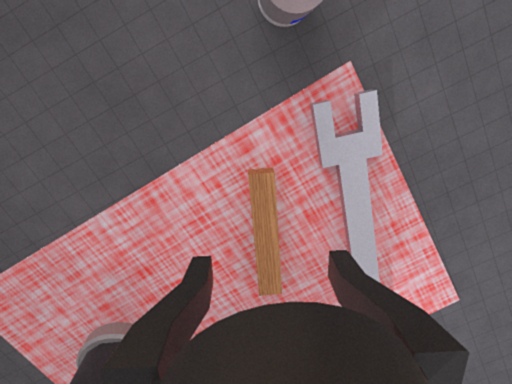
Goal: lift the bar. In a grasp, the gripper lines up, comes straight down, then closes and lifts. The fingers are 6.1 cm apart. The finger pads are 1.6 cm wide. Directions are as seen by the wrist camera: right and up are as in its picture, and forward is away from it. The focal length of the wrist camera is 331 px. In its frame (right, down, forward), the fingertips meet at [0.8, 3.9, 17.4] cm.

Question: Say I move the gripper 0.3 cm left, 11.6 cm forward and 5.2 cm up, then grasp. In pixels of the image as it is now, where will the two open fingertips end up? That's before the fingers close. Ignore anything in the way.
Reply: [226, 178] and [295, 175]

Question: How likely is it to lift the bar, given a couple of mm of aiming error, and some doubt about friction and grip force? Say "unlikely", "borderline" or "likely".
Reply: borderline
